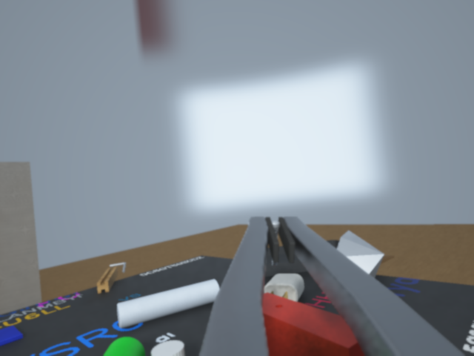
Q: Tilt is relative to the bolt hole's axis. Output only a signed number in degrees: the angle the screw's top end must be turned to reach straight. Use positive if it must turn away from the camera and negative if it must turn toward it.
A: 13

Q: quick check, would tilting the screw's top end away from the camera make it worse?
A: no

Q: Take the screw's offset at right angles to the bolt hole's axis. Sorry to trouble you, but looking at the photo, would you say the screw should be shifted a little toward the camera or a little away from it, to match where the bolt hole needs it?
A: away

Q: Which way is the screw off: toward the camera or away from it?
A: Toward the camera, 5 mm.

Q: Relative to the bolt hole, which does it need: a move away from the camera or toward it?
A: away

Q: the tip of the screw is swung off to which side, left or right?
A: left

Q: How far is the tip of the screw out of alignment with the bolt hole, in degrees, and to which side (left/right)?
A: 7 degrees, left
